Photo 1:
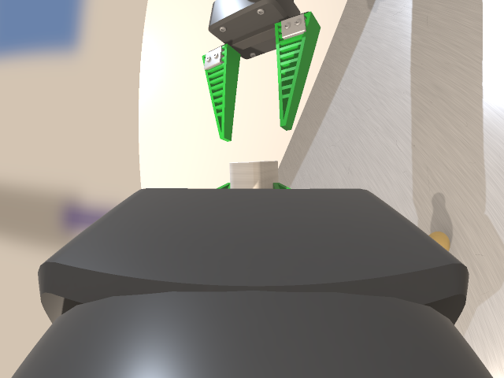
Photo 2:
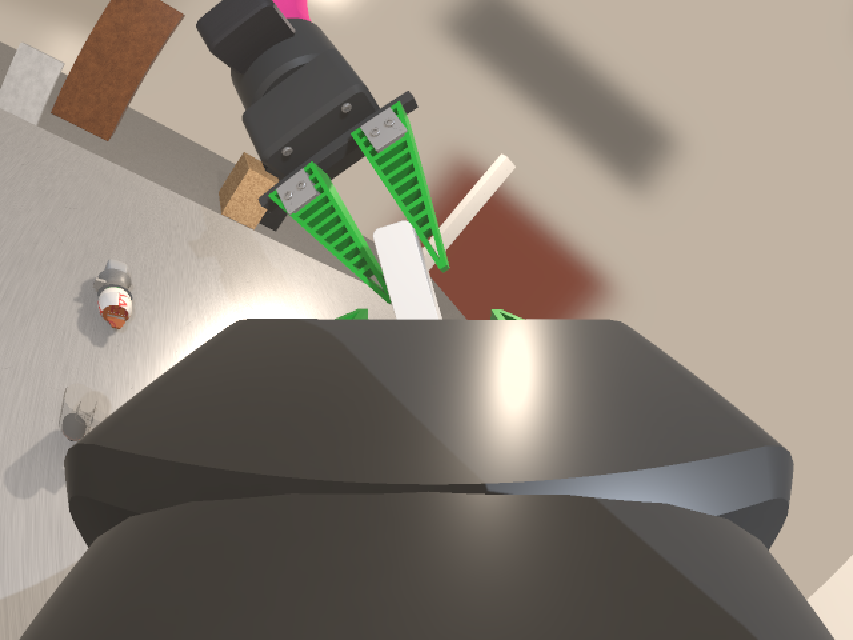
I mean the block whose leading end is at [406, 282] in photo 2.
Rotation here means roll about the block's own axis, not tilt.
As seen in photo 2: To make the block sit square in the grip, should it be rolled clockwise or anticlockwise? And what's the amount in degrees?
17 deg anticlockwise
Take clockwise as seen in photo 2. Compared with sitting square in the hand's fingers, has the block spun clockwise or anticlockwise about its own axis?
Clockwise
